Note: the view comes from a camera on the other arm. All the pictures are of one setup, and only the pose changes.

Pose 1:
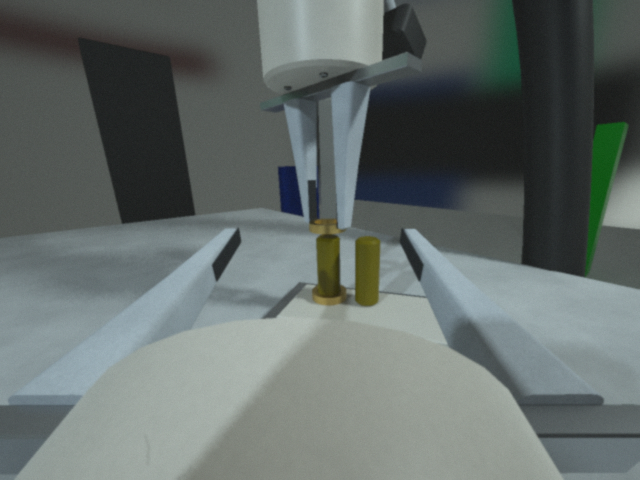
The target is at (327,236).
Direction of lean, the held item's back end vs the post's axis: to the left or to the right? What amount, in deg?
0 degrees
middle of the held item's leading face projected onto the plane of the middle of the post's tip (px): (327,236)
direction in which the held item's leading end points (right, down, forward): [0.02, 0.96, 0.27]
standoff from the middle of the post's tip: 4.9 mm

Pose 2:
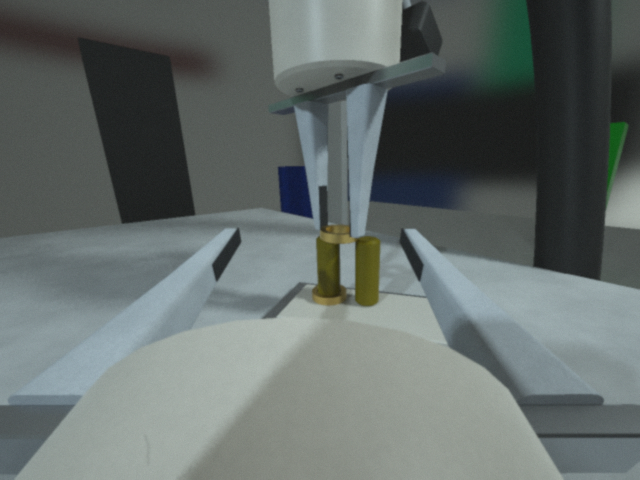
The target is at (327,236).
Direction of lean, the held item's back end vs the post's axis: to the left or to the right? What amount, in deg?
2 degrees right
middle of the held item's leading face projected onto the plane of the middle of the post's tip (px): (339,239)
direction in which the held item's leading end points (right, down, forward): [-0.02, 0.95, 0.32]
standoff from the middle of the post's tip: 1.0 mm

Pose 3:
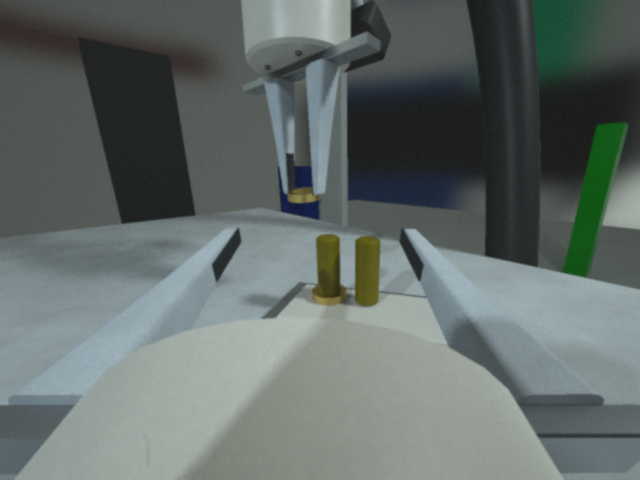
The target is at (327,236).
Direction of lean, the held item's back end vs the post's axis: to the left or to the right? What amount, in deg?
3 degrees left
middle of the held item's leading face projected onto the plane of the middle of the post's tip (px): (306,229)
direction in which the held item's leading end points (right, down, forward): [0.06, 0.92, 0.39]
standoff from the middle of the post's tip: 26.3 mm

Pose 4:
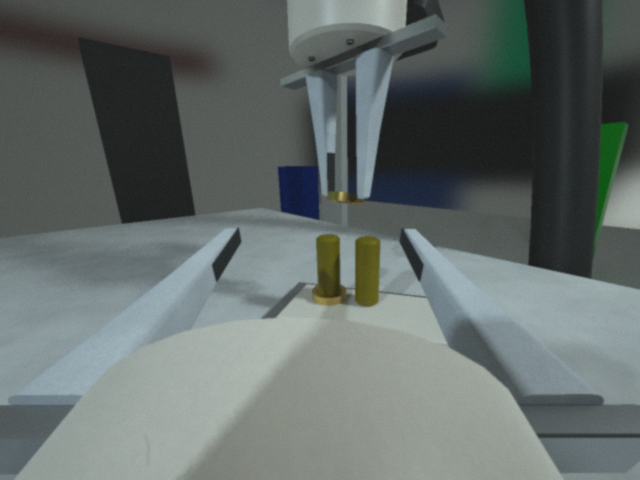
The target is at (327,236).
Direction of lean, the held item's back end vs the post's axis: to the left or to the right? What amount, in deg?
7 degrees right
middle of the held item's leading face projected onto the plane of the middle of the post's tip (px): (345,233)
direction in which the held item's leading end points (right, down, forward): [-0.11, 0.99, 0.12]
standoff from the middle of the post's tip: 24.6 mm

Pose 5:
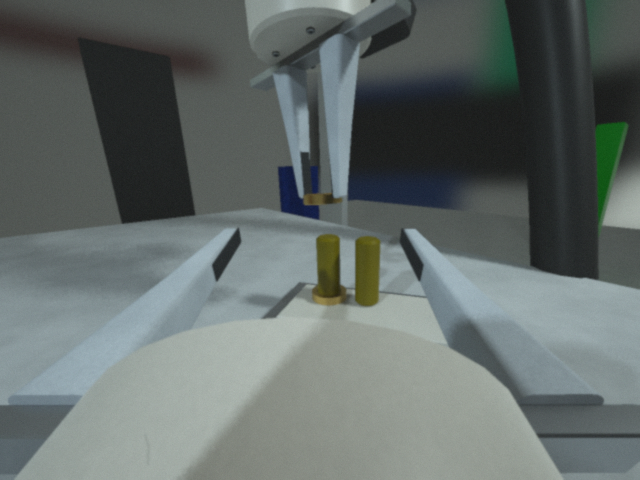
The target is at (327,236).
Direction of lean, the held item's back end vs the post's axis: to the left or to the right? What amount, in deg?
2 degrees left
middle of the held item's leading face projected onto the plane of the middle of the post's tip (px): (324,237)
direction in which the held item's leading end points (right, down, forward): [0.06, 0.97, 0.22]
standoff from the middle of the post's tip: 26.1 mm

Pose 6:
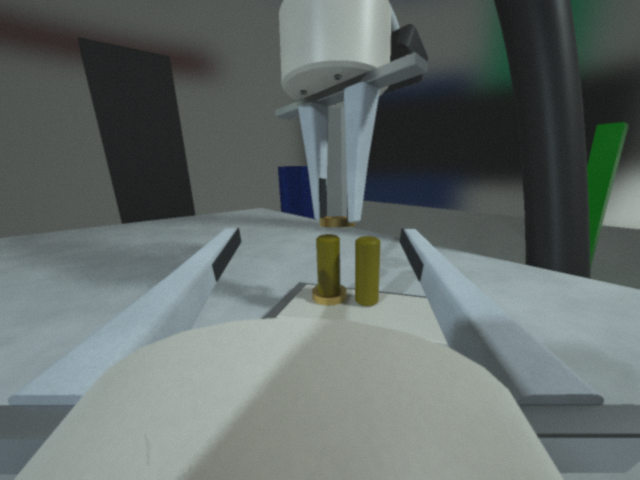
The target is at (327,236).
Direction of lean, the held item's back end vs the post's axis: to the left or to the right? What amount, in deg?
1 degree right
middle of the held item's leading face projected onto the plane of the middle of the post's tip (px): (337,233)
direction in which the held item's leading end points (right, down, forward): [0.01, 0.99, 0.17]
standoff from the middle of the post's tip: 6.7 mm

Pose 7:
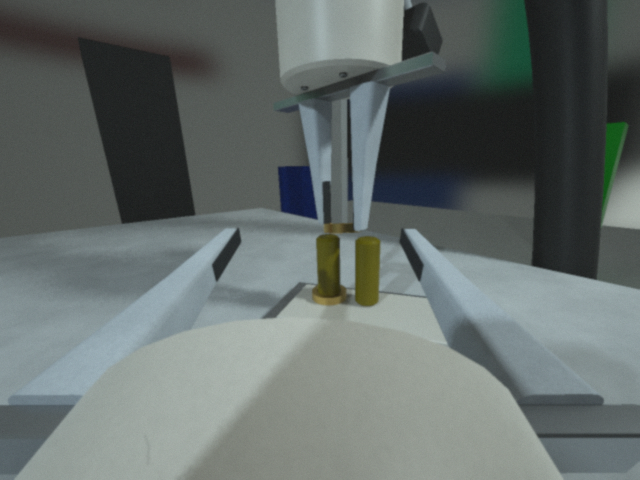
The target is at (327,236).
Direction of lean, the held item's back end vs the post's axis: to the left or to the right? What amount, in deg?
0 degrees
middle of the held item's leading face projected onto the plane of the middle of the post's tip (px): (342,237)
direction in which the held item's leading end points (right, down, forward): [0.03, 0.99, 0.10]
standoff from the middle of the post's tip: 3.8 mm
